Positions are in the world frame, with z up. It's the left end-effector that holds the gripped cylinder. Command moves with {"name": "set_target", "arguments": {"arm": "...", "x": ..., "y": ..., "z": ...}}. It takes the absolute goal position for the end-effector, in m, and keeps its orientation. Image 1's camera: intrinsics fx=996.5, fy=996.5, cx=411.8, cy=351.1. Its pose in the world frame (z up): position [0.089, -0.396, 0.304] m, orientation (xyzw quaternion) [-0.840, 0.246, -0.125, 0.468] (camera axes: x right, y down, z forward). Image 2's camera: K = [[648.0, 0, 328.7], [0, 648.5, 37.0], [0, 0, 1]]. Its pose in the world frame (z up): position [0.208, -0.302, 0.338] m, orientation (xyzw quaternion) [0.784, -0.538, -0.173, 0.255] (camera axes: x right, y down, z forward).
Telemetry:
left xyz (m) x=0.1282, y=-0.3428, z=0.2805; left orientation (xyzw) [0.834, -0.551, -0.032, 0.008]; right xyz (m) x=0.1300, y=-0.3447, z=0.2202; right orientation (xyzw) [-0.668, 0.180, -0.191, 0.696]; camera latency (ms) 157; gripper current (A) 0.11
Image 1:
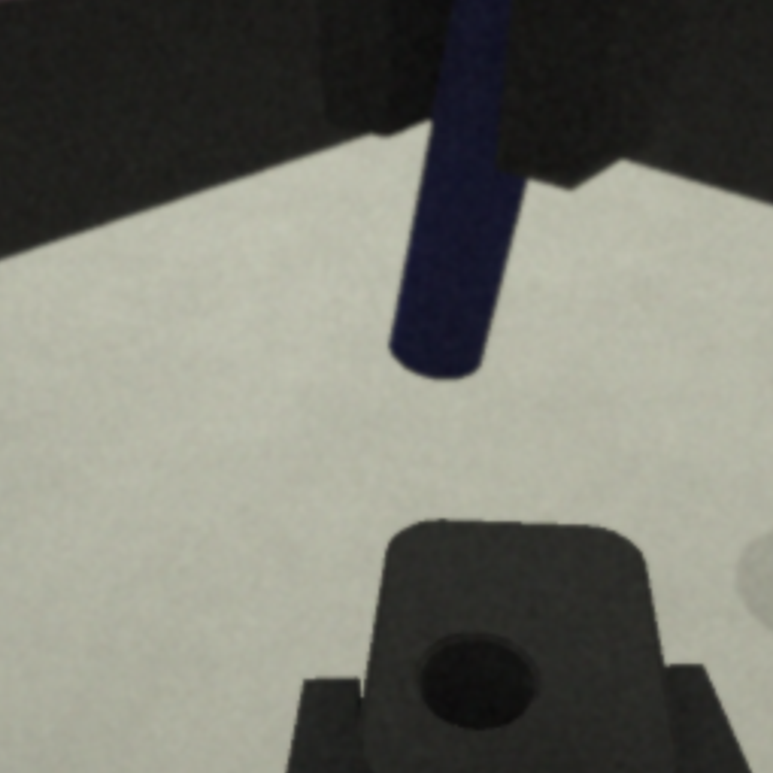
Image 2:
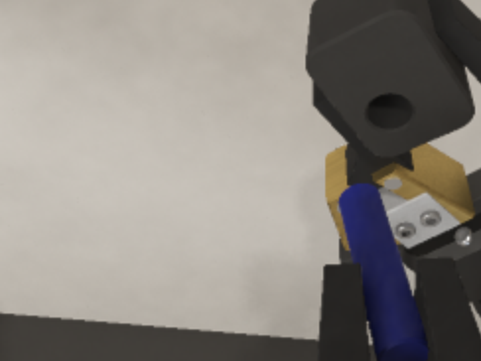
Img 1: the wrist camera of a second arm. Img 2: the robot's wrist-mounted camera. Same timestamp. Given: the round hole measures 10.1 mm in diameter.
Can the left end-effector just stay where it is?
{"name": "set_target", "arguments": {"arm": "left", "x": 0.1282, "y": -0.3428, "z": 0.2805}}

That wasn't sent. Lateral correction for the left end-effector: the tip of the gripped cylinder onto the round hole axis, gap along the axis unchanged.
{"name": "set_target", "arguments": {"arm": "left", "x": 0.1273, "y": -0.3508, "z": 0.2809}}
